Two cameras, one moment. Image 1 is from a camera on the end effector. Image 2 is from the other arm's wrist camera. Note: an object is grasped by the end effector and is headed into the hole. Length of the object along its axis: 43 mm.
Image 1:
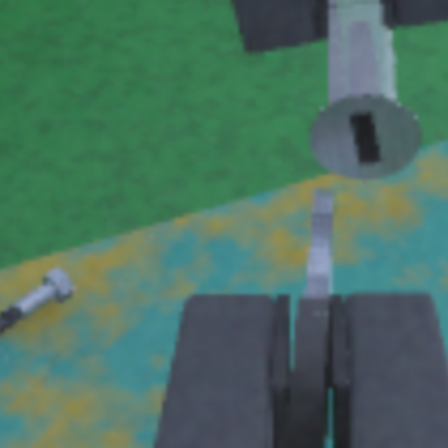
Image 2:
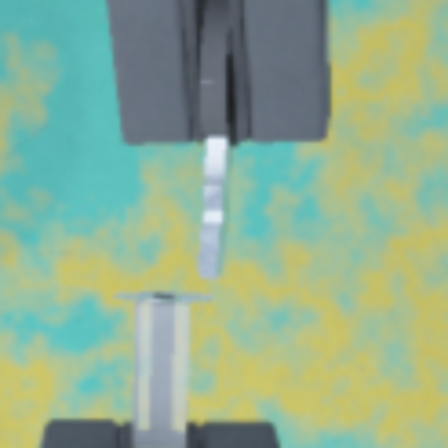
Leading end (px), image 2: (209,278)
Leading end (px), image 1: (324,195)
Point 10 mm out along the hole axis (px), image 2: (164,223)
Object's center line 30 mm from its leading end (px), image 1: (310,402)
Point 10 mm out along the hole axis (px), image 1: (367,194)
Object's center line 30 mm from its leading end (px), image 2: (227,68)

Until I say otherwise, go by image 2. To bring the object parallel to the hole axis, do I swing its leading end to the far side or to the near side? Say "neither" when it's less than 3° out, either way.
Far side

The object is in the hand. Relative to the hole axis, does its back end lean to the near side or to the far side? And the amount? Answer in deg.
Far side, 6°

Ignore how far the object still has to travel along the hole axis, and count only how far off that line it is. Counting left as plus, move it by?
6.4 mm

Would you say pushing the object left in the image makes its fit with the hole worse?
No
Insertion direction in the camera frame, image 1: [-0.03, -0.65, 0.76]
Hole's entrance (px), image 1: (365,138)
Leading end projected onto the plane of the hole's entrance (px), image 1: (324,183)

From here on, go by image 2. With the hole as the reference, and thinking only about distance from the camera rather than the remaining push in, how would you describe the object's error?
Further from the camera than the target

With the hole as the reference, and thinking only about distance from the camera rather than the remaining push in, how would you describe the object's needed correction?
Closer to the camera
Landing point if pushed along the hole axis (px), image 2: (209,293)
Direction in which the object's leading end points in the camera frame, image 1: [0.03, -0.73, 0.68]

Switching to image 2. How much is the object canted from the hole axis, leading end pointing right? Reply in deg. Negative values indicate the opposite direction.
-4
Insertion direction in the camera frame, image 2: [-0.01, 1.00, 0.09]
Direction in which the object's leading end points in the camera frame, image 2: [-0.09, 1.00, -0.02]

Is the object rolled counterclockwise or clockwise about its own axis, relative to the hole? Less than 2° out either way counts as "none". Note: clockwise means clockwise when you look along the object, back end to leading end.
Clockwise
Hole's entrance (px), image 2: (163,296)
